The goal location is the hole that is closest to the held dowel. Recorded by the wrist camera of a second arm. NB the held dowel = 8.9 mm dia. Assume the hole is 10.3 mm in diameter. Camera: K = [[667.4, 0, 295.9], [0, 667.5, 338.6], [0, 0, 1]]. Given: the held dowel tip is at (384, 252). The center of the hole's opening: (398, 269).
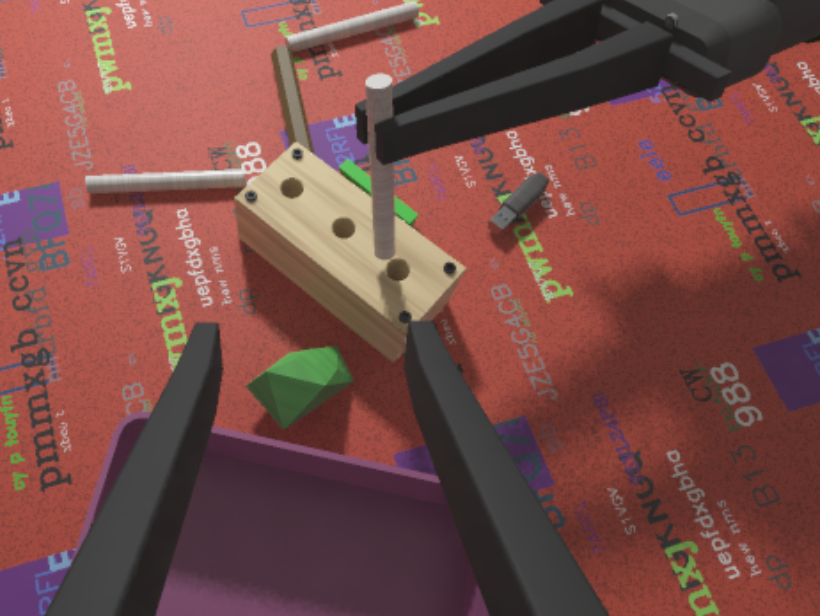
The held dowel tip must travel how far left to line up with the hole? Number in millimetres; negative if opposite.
-7.7
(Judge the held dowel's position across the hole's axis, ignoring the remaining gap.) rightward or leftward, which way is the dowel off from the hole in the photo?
leftward
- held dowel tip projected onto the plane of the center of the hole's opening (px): (382, 261)
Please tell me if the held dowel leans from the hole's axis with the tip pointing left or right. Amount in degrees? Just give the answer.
right, 14°
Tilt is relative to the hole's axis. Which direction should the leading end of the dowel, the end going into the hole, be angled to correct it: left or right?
left
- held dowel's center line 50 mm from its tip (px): (381, 154)
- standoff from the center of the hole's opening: 8.1 mm
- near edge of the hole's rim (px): (395, 279)
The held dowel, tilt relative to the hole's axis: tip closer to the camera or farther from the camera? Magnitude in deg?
closer, 13°
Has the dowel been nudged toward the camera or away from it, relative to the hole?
Away from it
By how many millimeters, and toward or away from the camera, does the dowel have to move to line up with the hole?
1.5 mm toward the camera.
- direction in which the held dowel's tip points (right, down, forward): [0.13, 0.62, 0.78]
